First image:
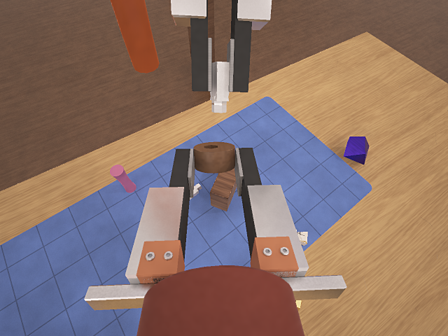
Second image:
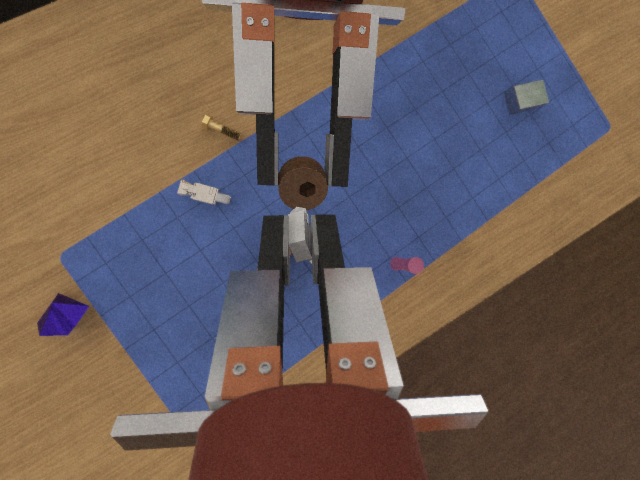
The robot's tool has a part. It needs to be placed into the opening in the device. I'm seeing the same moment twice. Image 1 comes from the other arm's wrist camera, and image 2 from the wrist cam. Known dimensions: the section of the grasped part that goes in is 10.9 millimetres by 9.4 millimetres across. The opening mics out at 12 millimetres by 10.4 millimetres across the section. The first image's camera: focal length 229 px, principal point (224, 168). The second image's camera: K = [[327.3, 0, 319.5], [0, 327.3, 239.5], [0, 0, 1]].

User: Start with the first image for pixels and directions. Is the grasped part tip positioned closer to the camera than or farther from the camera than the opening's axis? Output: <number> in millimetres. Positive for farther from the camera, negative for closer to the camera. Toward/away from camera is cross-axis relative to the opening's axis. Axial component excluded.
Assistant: 1

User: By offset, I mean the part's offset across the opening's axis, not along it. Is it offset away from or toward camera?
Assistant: Away

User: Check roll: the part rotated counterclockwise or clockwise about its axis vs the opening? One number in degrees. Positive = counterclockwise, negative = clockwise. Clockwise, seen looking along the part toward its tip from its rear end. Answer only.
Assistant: 17

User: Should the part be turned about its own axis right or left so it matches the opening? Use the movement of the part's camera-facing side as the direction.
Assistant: left

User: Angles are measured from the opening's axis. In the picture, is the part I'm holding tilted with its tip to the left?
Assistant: Yes

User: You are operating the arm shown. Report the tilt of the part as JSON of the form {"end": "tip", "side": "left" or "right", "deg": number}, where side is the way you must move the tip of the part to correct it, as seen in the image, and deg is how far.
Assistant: {"end": "tip", "side": "right", "deg": 2}

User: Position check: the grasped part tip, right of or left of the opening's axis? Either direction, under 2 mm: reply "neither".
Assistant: right
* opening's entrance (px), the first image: (210, 146)
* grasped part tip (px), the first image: (219, 112)
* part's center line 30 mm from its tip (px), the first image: (219, 67)
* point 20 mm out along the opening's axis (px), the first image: (209, 120)
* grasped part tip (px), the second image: (299, 213)
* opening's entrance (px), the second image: (307, 189)
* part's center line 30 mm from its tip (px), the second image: (300, 247)
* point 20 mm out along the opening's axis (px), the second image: (310, 206)
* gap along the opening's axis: 26 mm
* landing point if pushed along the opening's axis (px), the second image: (296, 191)
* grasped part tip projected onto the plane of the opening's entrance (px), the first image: (219, 146)
